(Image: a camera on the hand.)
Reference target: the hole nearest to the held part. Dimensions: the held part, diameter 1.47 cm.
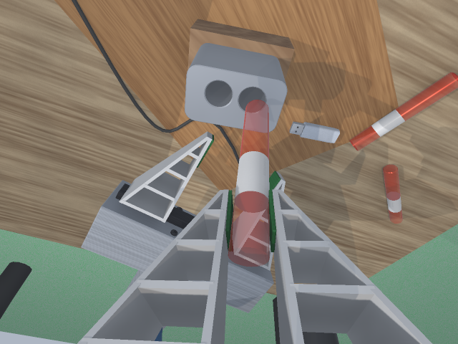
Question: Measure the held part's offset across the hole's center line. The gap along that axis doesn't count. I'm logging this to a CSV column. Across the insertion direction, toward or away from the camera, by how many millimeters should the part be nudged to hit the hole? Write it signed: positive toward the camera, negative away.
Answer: 2.8
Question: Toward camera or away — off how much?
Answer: 2.8 mm away from the camera.
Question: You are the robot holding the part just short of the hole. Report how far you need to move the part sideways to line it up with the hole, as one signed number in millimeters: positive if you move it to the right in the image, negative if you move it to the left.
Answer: -2.9 mm
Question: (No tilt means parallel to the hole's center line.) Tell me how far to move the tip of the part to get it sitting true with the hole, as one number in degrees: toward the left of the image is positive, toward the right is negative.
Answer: 4°
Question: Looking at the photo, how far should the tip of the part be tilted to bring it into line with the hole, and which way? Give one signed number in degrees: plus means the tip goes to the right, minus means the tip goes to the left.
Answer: -4°
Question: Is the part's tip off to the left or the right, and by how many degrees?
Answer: The right, 4°
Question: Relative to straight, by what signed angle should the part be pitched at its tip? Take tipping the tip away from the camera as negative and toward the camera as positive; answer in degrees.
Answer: -4°
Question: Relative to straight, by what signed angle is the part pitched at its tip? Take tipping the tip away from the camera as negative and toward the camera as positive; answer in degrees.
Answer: +4°
